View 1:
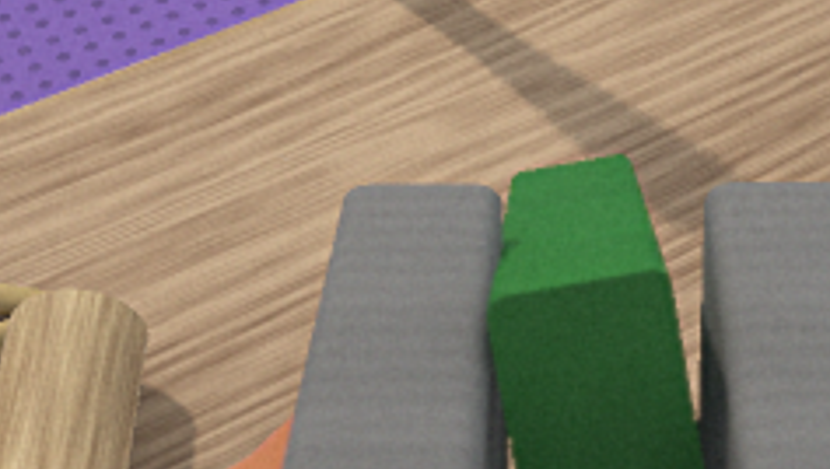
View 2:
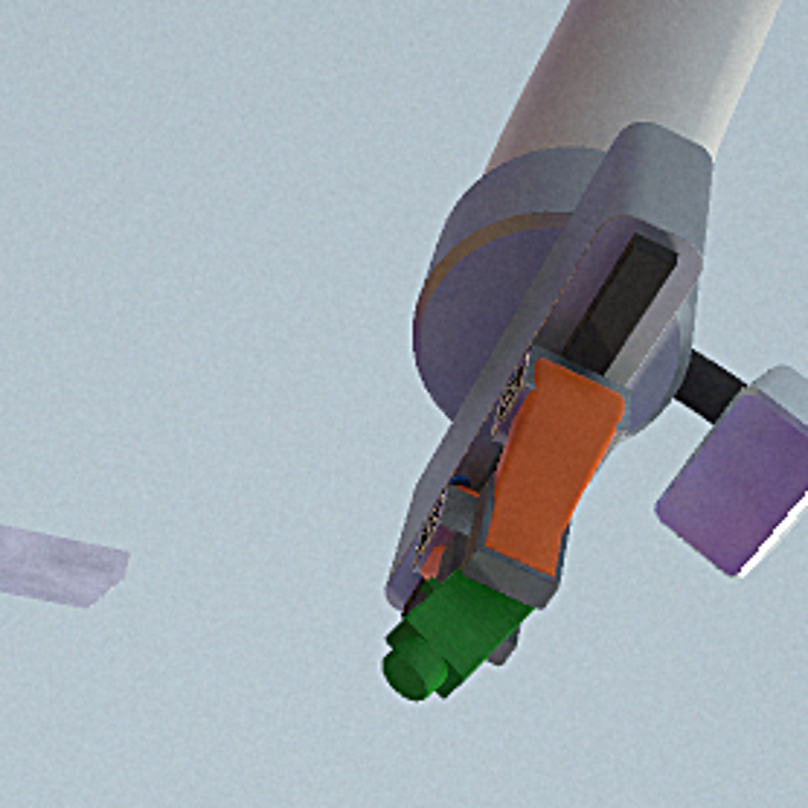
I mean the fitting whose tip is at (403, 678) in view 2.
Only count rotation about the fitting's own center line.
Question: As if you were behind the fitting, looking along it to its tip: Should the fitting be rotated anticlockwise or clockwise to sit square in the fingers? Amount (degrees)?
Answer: clockwise, 10°
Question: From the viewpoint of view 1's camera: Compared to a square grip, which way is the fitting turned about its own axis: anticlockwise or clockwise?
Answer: anticlockwise
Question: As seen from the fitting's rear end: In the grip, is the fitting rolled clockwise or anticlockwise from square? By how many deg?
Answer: anticlockwise, 10°
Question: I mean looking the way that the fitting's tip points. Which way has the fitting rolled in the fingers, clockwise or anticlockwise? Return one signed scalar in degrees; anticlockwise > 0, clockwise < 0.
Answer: +10
